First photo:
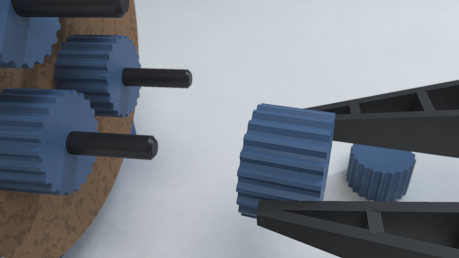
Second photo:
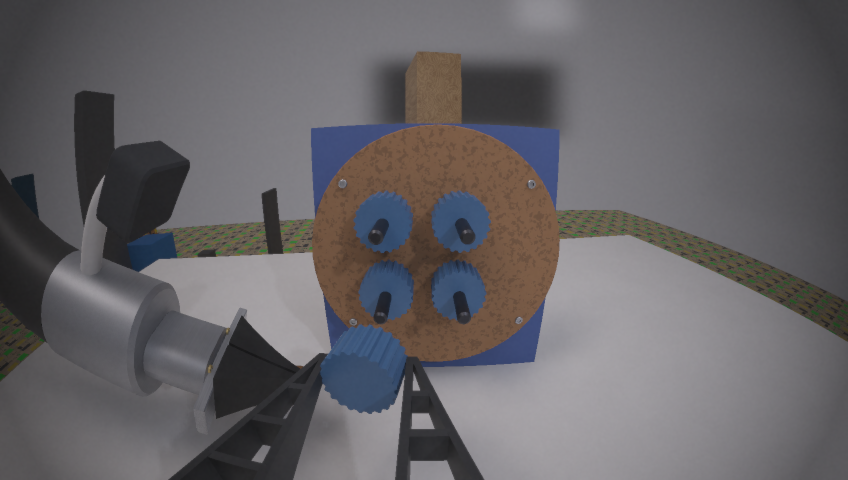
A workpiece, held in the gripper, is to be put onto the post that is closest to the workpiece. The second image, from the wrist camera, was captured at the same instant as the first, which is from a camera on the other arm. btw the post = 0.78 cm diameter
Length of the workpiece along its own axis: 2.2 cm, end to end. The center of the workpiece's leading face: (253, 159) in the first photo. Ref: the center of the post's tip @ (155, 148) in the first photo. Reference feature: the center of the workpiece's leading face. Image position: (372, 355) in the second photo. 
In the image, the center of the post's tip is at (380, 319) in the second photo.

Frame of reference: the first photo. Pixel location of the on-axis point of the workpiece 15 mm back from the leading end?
(302, 167)
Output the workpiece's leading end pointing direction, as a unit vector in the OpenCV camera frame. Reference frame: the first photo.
[-0.95, -0.15, 0.29]
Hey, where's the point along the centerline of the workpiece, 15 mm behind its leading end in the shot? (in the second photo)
(362, 375)
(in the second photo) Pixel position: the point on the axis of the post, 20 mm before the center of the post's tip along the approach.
(375, 339)
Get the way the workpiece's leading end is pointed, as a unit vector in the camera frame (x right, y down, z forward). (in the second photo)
[0.16, -0.28, 0.95]
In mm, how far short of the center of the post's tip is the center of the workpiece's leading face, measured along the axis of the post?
31.3 mm
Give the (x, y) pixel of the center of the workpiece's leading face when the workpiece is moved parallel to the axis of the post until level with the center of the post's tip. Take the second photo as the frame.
(379, 322)
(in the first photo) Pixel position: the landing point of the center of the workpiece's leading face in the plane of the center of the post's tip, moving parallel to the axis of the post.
(155, 152)
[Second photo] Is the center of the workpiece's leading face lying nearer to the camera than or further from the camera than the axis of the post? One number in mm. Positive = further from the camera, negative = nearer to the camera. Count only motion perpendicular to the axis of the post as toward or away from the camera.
1.8
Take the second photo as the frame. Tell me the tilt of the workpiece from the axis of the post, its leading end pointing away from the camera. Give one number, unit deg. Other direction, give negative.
-3
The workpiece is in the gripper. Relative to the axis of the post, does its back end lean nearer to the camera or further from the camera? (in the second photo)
Further
